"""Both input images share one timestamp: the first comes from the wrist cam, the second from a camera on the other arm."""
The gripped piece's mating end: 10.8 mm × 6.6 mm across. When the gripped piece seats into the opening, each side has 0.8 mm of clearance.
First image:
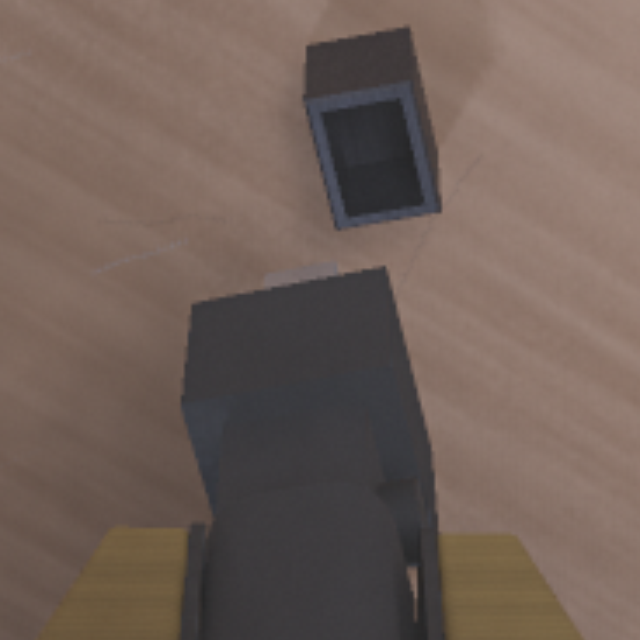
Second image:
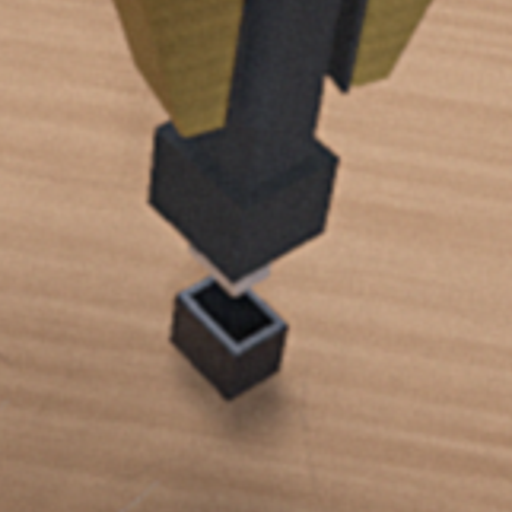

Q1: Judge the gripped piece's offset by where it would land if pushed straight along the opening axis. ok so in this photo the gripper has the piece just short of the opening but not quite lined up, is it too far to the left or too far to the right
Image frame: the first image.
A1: too far to the left

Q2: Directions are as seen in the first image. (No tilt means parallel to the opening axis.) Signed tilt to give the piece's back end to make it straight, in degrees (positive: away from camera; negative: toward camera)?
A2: +2°

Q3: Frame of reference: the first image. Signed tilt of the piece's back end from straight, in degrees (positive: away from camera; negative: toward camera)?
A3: -2°

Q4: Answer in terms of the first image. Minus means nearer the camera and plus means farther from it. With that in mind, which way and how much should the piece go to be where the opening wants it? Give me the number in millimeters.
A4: -5.4 mm

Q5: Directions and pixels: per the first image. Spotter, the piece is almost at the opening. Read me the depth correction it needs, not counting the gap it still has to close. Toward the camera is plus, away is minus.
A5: +5.4 mm

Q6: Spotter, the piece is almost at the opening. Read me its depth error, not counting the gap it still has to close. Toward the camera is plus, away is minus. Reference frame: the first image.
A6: -5.4 mm

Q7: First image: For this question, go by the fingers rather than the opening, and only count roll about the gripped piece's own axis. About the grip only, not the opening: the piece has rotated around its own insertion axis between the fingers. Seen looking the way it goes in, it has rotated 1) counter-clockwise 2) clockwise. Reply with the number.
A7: 1

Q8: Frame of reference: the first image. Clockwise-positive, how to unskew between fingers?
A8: +13°
